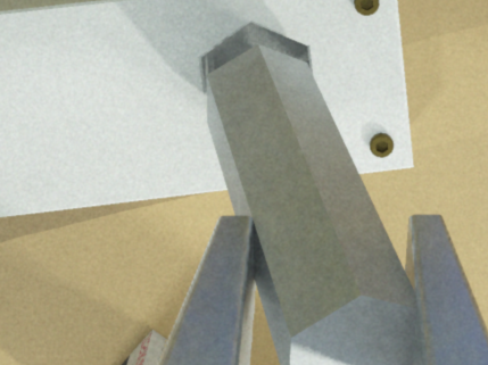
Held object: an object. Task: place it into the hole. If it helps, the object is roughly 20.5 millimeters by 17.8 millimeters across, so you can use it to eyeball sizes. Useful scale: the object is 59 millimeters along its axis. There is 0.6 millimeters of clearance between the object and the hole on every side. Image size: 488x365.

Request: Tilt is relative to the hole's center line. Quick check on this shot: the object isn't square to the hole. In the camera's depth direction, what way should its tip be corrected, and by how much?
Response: Away from the camera, 15°
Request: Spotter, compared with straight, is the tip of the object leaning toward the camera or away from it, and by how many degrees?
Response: Toward the camera, 15°
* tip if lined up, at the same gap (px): (257, 88)
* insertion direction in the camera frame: [-0.08, -0.24, 0.97]
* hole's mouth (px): (258, 81)
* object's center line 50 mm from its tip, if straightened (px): (237, 218)
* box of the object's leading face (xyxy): [206, 46, 307, 137]
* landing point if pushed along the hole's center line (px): (258, 85)
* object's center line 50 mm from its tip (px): (336, 299)
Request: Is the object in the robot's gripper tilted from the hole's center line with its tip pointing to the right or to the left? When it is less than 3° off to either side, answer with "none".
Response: left
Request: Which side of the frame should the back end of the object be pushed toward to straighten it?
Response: Left
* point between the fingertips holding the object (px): (331, 244)
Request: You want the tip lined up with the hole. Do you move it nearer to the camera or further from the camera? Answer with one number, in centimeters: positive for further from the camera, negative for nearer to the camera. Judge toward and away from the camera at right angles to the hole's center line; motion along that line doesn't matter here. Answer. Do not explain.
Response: -0.09
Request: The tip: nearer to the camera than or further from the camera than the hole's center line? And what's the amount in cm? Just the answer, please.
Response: further, 0.09 cm
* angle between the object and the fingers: 17°
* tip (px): (257, 92)
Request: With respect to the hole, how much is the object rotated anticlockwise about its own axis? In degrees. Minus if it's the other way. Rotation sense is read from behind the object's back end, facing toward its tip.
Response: -7
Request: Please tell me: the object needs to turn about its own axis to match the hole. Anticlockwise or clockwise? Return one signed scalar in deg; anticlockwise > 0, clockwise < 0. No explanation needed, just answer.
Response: 7
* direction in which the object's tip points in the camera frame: [-0.33, -0.50, 0.80]
